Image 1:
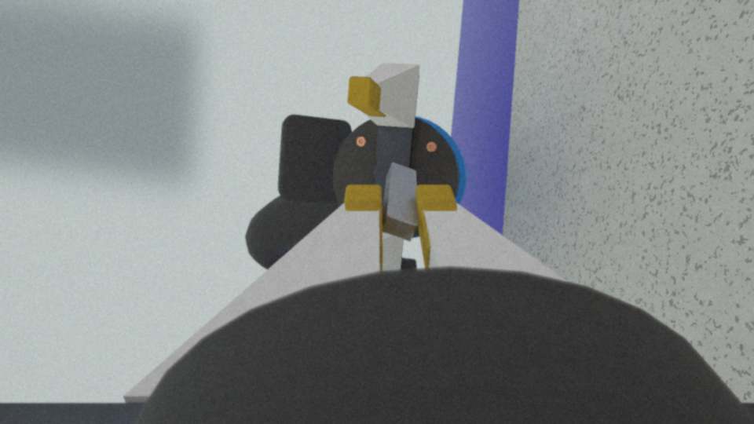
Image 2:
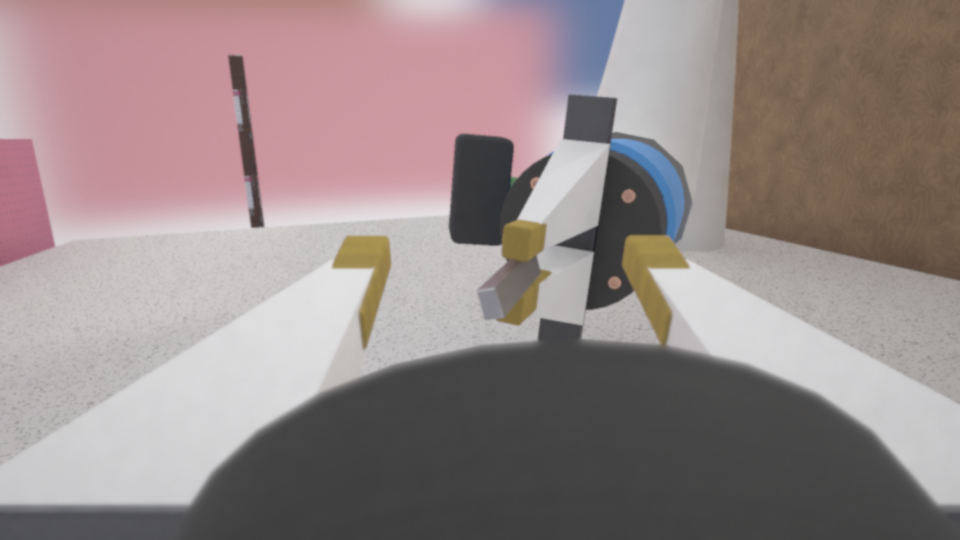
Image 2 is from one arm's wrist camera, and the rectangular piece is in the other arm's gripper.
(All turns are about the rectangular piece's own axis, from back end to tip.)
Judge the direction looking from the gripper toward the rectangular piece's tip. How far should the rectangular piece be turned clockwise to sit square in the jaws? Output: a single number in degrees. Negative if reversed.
-20
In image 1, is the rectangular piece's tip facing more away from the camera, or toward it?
Away
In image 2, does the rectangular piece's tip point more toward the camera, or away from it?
Toward
